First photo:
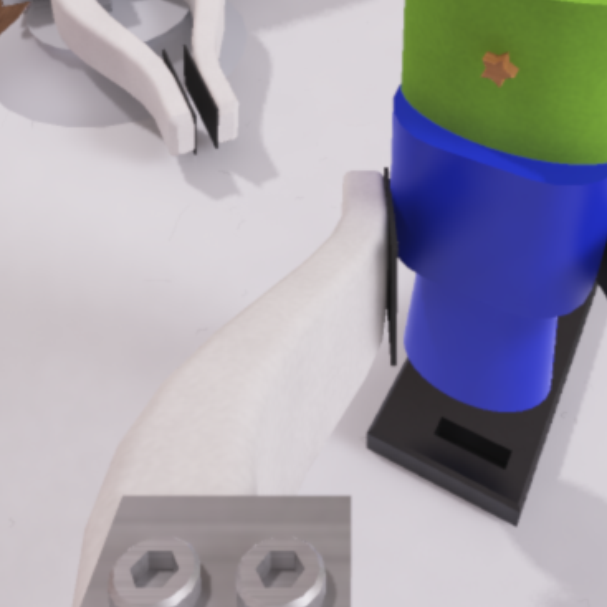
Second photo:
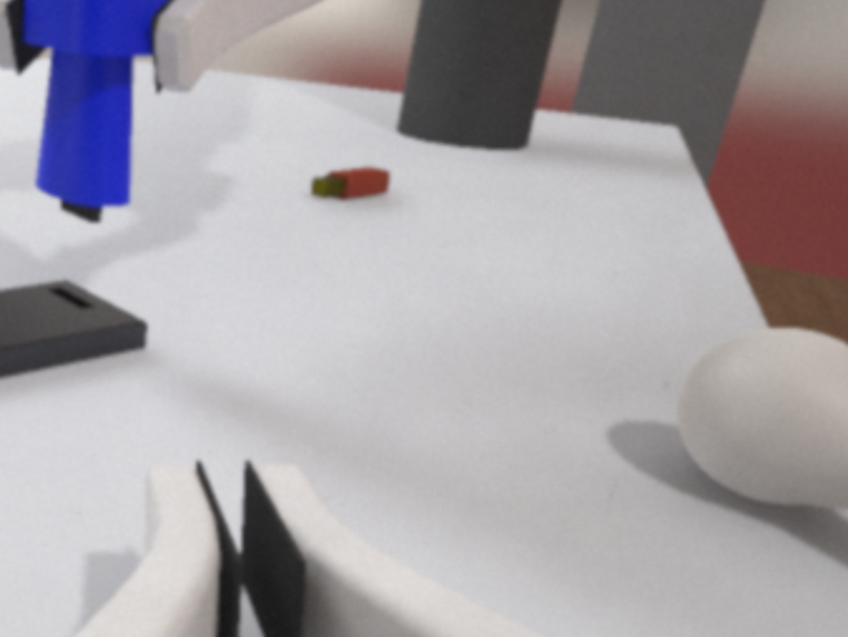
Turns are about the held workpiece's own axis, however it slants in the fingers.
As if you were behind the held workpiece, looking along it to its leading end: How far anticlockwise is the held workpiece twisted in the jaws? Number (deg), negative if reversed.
-28.0
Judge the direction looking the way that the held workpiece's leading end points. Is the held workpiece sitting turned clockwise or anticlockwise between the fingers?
Clockwise
